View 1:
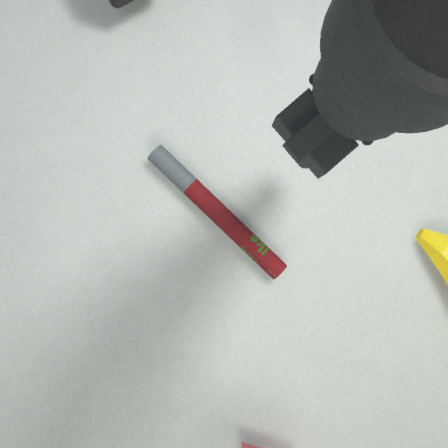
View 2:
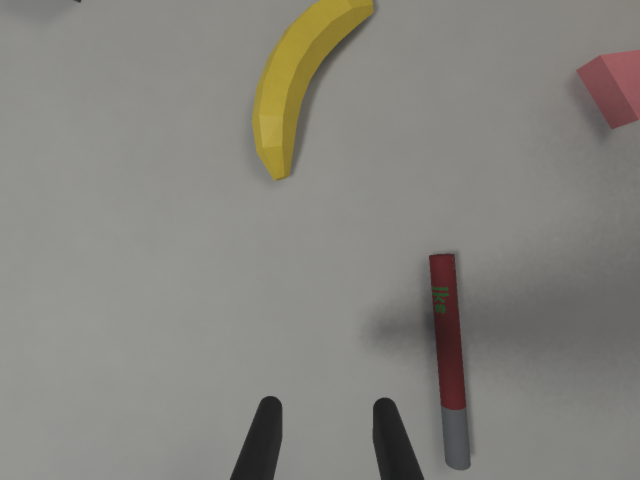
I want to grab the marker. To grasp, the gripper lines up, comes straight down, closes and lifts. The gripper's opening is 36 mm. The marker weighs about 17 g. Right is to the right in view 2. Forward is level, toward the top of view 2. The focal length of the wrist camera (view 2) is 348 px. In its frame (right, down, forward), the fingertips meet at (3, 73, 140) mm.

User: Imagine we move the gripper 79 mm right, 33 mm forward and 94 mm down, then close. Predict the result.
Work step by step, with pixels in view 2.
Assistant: Open fingertips: (418, 294) and (473, 295)
Their height above the table: 7 mm
Way in: clear.
The fingers overlap it by 9 mm from their tips.
Width at the pads: 16 mm
Once gripped, the pads press on it about 5° from head-on.
Weight: about 17 g
Center of mass: (449, 360), 44 mm horizontally from the middle of where it's gripped
The pads can hold that.
Answer: It's held firmly, and lifts cleanly.

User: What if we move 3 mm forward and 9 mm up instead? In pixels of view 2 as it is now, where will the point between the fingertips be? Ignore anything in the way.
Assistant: (327, 425)

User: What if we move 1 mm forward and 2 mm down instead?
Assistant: (327, 416)

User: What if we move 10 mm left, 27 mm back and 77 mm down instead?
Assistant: (311, 394)

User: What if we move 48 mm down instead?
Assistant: (328, 371)
